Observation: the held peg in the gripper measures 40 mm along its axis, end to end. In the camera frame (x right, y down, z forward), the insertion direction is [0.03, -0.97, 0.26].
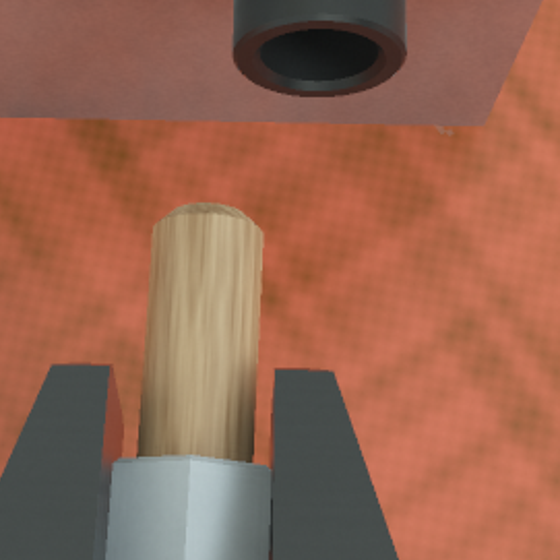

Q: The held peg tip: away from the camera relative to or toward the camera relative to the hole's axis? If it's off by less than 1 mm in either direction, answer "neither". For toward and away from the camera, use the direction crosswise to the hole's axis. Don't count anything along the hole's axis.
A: Away

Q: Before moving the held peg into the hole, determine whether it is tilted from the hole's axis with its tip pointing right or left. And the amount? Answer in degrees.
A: 1.3° right
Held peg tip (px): (208, 216)
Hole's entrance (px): (319, 61)
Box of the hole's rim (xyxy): [260, 32, 378, 87]
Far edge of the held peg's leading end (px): (210, 228)
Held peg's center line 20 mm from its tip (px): (196, 434)
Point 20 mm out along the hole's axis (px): (317, 280)
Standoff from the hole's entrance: 0.0121 m
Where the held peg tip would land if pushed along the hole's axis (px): (213, 93)
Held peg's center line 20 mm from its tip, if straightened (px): (201, 434)
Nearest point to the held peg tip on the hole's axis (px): (317, 191)
